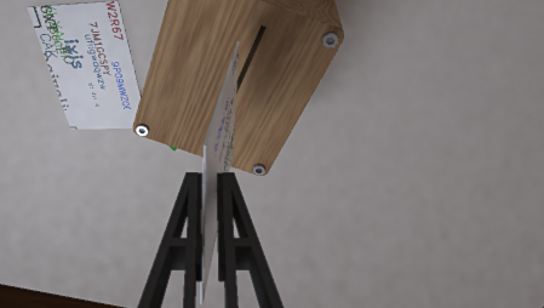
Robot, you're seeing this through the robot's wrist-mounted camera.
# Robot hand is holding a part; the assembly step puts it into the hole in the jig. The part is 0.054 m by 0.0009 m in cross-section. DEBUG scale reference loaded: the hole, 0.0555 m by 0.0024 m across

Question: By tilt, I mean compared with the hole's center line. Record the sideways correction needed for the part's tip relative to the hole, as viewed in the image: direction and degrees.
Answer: Left, 2°
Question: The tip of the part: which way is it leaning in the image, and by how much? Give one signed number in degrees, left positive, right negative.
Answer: -2°
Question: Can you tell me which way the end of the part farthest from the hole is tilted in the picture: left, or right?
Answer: Left
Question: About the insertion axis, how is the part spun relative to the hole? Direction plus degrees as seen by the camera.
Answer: CCW 18°
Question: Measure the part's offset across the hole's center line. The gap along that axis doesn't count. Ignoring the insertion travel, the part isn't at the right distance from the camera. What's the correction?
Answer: Bring it closer to the camera.
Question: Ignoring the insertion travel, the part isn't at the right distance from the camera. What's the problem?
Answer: It's too far from the camera.
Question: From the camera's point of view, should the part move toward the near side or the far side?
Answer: Toward the near side.
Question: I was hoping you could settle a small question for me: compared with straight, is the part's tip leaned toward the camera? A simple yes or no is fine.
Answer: No
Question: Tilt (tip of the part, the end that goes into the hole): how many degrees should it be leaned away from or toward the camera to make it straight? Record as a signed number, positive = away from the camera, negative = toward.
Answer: -9°
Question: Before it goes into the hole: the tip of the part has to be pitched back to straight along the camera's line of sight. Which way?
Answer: Toward the lens
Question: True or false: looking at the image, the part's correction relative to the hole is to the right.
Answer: True
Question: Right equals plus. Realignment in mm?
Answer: 1.1 mm
